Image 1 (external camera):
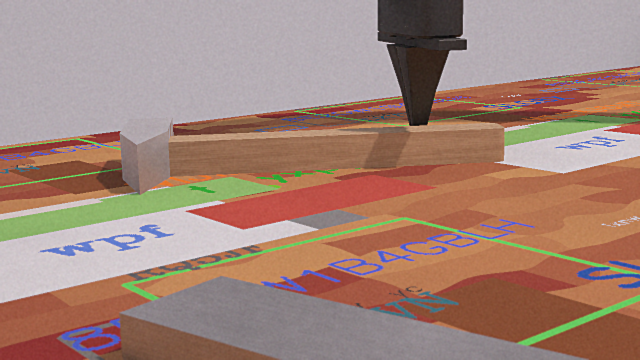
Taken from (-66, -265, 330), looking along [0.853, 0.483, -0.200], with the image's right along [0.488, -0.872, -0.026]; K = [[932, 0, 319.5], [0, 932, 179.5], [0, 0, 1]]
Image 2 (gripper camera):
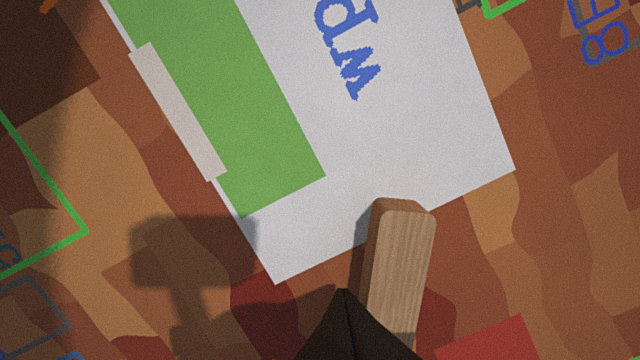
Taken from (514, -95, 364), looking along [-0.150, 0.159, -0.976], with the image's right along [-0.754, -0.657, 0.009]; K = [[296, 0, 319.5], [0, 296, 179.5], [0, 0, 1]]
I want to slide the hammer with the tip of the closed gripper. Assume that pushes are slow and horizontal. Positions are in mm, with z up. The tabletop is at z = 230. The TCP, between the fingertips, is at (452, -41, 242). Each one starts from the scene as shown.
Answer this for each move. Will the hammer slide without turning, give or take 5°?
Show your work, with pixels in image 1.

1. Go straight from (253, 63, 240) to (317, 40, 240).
Center of mass: (168, 150)
Path: (53, 189) to (174, 169)
Looking along the push, its line passes 40 mm right of the center of mass.
Pushing on the right turns it counterclockwise.
Answer: No

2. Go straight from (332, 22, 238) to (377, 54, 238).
Center of mass: (168, 150)
Path: (219, 169) to (219, 152)
Looking along the push, its line passes 29 mm right of the center of mass.
Pushing on the right turns it counterclockwise.
Answer: No

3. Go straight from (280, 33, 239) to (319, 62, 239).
Center of mass: (168, 150)
Path: (139, 184) to (144, 166)
Looking along the push, its line passes 12 mm left of the center of mass.
Pushing on the left turns it clockwise.
Answer: No

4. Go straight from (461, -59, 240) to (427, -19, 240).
Center of mass: (168, 150)
Path: (450, 137) to (367, 142)
Looking along the push, its line passes 1 mm right of the center of mass.
That leaves almost no lever to turn it.
Answer: Yes

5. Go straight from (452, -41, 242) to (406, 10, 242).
Center of mass: (168, 150)
Path: (418, 135) to (307, 142)
Looking along the push, its line passes 1 mm right of the center of mass.
That leaves almost no lever to turn it.
Answer: Yes

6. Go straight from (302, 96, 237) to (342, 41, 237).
Center of mass: (168, 150)
Path: (75, 171) to (200, 165)
Looking along the push, its line passes 23 mm right of the center of mass.
Pushing on the right turns it counterclockwise.
Answer: No

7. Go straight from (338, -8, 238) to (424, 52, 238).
Center of mass: (168, 150)
Path: (273, 171) to (264, 140)
Looking along the push, its line passes 57 mm right of the center of mass.
Pushing on the right turns it counterclockwise.
Answer: No

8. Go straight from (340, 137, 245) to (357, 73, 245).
Center of mass: (168, 150)
Path: (69, 142) to (171, 144)
Looking along the push, its line passes 7 mm left of the center of mass.
Pushing on the left turns it clockwise.
Answer: No
